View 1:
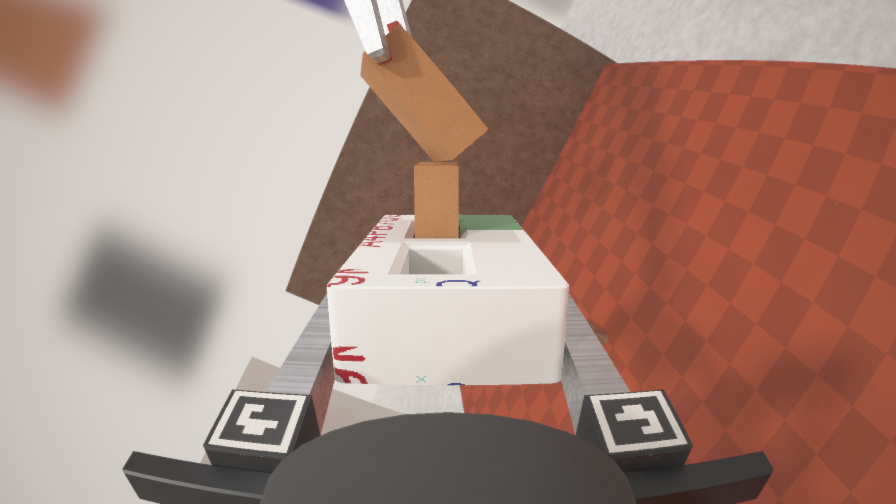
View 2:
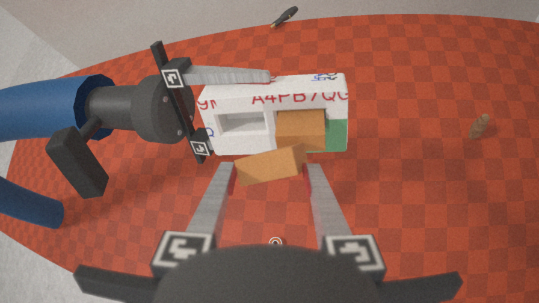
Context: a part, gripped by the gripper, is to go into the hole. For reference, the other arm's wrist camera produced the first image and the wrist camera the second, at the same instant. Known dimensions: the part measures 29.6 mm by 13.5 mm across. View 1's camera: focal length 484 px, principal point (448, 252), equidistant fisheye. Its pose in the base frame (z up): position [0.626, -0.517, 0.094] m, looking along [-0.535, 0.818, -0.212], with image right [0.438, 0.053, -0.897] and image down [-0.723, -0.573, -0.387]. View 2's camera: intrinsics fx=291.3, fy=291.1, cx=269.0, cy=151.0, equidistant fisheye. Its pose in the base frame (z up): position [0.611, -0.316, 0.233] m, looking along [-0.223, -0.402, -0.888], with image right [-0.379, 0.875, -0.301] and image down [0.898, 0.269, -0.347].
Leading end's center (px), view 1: (459, 147)
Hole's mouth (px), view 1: (434, 255)
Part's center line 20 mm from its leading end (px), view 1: (417, 98)
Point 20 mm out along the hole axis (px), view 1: (433, 177)
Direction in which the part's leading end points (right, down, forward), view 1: [0.63, 0.73, 0.25]
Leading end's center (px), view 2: (282, 158)
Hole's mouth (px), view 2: (241, 124)
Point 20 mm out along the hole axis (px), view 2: (235, 144)
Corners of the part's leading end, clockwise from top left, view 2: (257, 153), (303, 142), (308, 164), (262, 174)
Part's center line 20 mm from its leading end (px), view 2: (274, 162)
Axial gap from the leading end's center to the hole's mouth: 27.1 mm
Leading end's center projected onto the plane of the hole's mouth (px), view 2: (285, 130)
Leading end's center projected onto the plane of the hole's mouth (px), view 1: (459, 234)

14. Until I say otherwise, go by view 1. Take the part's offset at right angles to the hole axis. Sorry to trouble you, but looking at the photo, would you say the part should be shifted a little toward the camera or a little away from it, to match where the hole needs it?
toward

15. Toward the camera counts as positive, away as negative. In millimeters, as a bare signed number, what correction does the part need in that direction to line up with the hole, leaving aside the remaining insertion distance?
29.4

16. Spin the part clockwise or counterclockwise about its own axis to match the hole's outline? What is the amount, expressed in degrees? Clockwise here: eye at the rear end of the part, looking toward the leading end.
Clockwise, 13°

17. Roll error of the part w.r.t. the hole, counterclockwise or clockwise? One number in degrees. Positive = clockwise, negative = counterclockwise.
-13

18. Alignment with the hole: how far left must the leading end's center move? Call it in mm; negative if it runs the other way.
+7.0

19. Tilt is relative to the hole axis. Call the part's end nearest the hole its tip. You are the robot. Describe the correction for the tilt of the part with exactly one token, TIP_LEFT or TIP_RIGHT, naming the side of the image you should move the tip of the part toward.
TIP_LEFT

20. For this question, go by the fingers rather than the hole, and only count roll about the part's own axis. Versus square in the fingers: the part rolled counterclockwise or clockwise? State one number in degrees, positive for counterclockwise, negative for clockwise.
+15

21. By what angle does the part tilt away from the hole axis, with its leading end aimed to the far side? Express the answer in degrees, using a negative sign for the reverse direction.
+6

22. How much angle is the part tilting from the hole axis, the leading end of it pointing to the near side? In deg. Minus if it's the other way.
-6
